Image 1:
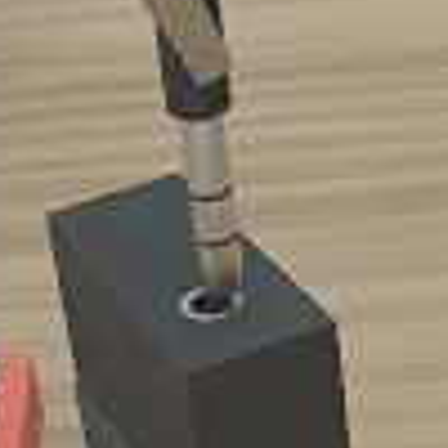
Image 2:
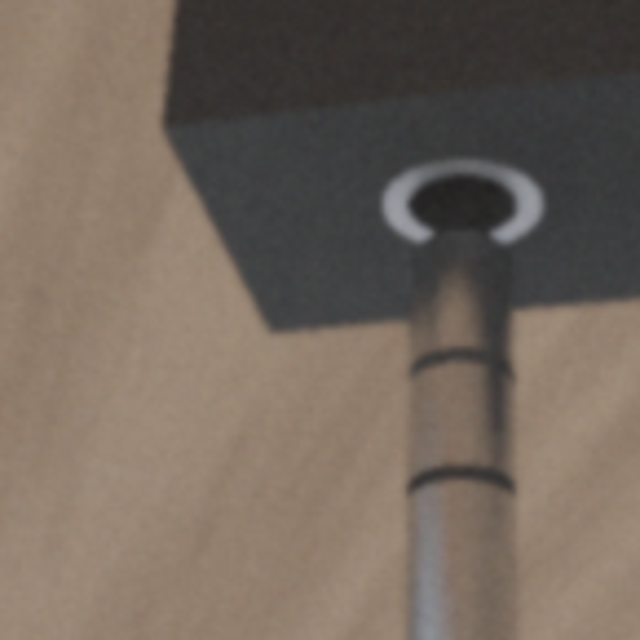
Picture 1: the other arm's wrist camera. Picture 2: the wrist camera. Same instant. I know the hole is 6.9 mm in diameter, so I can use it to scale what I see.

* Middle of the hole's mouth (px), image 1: (211, 302)
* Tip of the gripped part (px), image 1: (224, 290)
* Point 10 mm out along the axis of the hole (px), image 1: (203, 243)
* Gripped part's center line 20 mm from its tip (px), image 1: (207, 170)
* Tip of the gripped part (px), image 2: (461, 246)
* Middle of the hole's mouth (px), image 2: (462, 205)
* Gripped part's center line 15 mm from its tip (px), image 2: (461, 465)
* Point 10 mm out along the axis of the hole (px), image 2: (463, 347)
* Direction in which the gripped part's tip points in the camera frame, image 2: [0.00, -0.93, 0.36]
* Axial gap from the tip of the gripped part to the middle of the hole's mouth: 2 mm
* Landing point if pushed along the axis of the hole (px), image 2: (461, 224)
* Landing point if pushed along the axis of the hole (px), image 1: (225, 299)

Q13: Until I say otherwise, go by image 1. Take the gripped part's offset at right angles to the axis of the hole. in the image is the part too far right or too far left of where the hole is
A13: too far right

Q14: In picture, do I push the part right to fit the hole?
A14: No

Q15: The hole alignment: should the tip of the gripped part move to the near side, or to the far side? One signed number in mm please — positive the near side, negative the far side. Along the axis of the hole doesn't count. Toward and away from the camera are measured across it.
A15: 0
